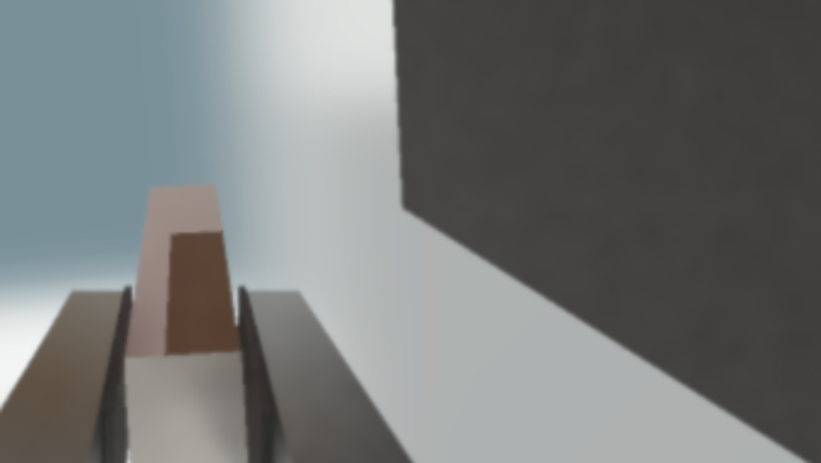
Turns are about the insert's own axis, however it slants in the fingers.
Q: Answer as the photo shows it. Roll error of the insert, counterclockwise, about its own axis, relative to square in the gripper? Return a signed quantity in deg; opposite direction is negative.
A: +3

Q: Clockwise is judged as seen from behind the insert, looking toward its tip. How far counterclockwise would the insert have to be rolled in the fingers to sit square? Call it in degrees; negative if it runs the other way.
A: -3

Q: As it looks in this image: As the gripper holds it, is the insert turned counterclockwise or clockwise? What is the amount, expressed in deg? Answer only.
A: Counterclockwise, 3 degrees

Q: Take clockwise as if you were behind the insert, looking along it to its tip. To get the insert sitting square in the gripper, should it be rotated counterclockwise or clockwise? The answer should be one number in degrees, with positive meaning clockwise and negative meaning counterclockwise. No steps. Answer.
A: +3
